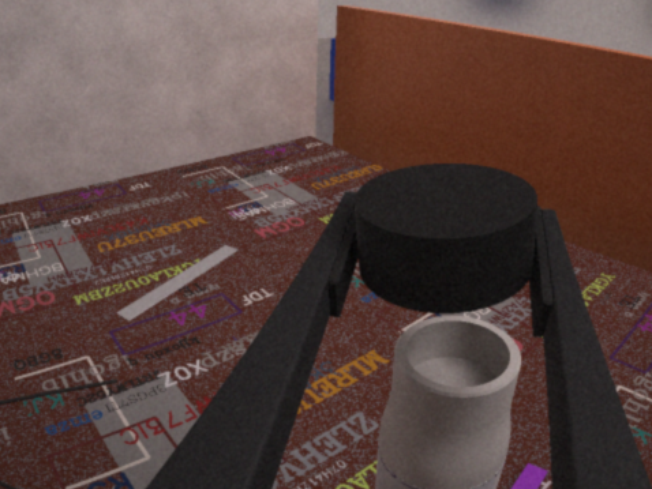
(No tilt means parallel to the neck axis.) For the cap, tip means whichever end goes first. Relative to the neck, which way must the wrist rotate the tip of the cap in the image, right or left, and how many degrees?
Left, 5 degrees
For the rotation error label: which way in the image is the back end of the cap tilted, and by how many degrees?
Left, 5°
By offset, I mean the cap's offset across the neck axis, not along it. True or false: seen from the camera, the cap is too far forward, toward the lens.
True
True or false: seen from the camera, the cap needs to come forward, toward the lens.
False
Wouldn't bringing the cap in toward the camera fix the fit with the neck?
No
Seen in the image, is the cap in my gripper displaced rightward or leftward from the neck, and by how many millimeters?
Leftward, 6.1 mm
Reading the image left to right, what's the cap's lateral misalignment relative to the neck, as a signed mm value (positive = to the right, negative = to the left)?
-6.1 mm
